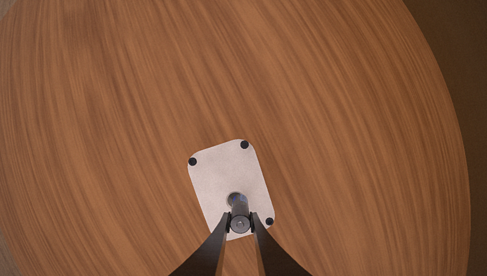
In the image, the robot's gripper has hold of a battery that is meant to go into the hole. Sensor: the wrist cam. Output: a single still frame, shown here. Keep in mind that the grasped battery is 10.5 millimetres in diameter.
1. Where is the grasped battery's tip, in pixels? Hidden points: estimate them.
(240, 201)
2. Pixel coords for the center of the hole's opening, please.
(235, 200)
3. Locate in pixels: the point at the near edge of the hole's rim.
(235, 192)
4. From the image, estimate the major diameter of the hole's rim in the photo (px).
16 px
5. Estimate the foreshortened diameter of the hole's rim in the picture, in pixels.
16 px
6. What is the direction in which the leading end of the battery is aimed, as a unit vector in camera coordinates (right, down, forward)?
[0.00, 0.02, 1.00]
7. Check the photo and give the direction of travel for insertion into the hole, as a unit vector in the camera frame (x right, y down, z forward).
[0.00, 0.02, 1.00]
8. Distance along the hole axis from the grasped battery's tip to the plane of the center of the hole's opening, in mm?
Can't tell exactly at this size: roughly 0 to 8 mm. A closer look would settle it.
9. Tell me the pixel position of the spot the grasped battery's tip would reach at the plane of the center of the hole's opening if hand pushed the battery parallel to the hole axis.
(240, 200)
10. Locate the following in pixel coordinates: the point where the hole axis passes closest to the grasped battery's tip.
(235, 201)
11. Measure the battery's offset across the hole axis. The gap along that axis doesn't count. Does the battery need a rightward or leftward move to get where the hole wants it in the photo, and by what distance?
Leftward, 3.3 mm
